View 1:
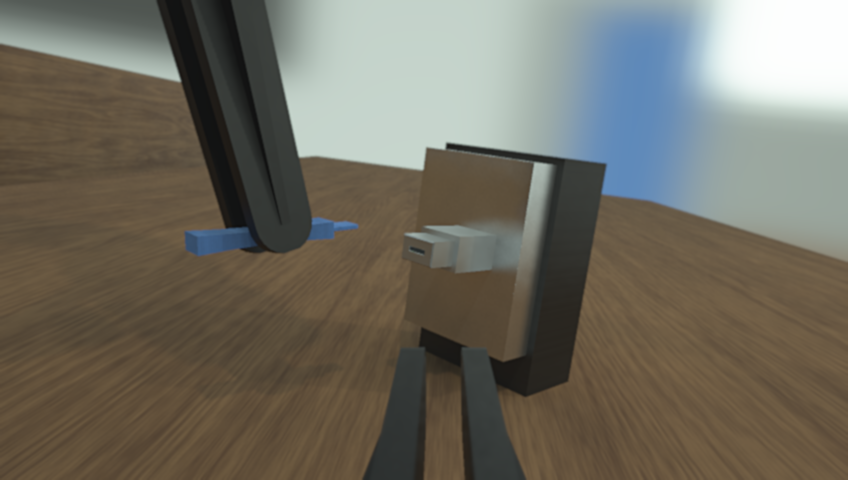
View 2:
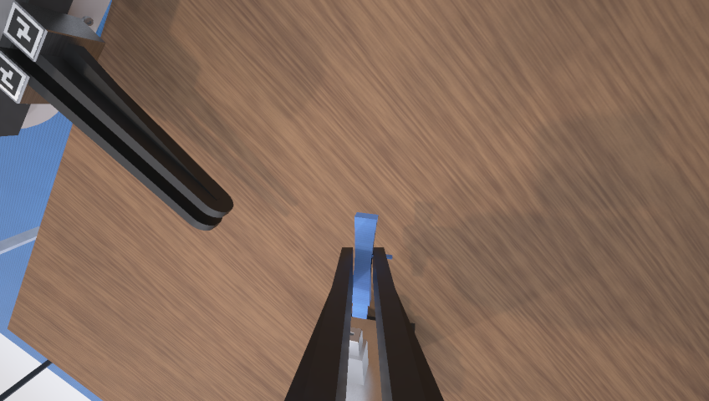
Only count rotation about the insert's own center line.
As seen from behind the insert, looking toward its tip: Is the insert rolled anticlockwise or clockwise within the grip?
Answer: clockwise

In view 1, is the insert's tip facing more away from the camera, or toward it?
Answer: away
